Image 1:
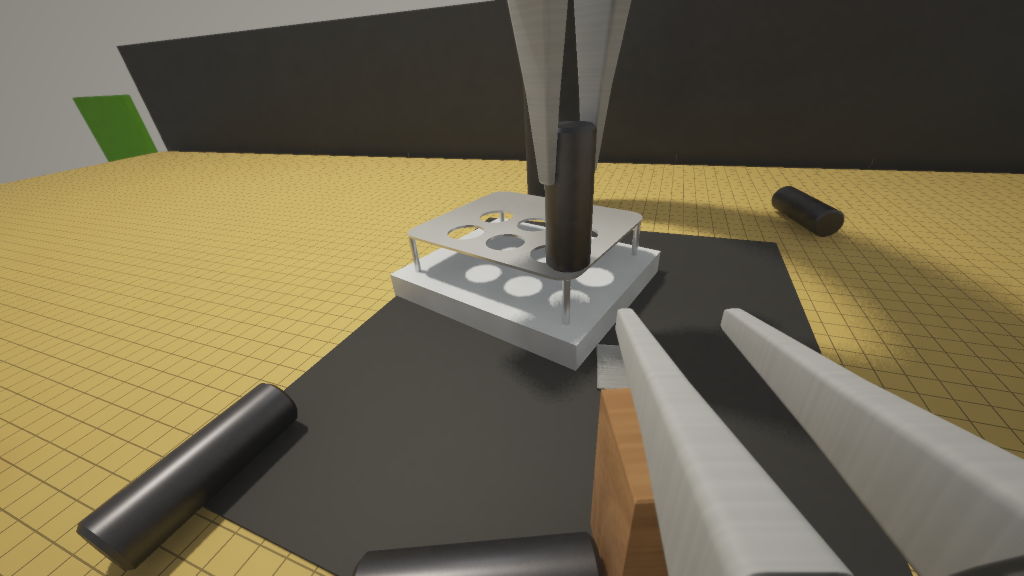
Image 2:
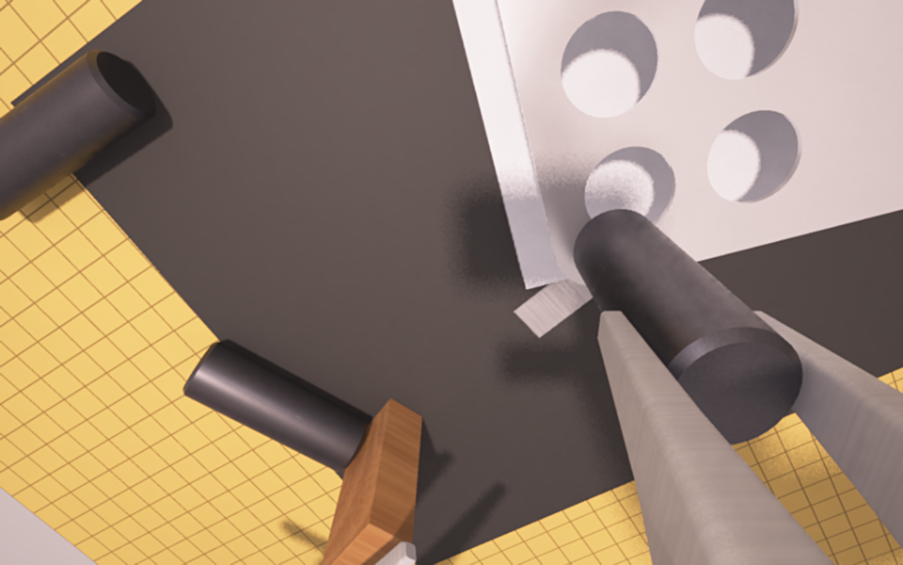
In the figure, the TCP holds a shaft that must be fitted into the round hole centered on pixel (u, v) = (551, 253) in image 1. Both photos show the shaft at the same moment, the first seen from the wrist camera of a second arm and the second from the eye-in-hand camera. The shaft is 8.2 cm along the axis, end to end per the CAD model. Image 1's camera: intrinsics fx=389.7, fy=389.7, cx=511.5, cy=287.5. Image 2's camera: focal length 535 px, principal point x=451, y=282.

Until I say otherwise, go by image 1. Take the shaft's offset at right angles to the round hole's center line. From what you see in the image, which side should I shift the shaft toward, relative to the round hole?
The left
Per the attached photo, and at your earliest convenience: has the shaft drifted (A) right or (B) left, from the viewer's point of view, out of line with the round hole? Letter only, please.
A
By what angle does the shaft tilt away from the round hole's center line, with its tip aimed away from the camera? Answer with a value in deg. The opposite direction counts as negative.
0
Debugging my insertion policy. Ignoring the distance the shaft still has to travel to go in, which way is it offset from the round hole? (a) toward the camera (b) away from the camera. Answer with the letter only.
a
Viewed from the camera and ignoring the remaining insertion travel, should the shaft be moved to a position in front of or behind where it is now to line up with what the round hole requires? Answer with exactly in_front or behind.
behind
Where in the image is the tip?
x=567, y=263
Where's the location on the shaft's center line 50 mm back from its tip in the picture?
x=569, y=184
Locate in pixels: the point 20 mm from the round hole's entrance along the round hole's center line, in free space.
x=550, y=225
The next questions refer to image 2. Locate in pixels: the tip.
x=614, y=247
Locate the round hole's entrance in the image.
x=629, y=192
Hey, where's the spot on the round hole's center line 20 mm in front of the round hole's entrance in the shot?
x=651, y=209
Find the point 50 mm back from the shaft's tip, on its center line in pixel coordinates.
x=670, y=318
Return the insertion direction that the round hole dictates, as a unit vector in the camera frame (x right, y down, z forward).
[0.00, -0.40, 0.92]
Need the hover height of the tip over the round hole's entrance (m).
0.0001 m
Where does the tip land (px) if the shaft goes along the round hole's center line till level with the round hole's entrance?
x=613, y=247
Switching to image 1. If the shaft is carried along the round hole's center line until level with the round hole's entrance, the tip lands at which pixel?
x=567, y=263
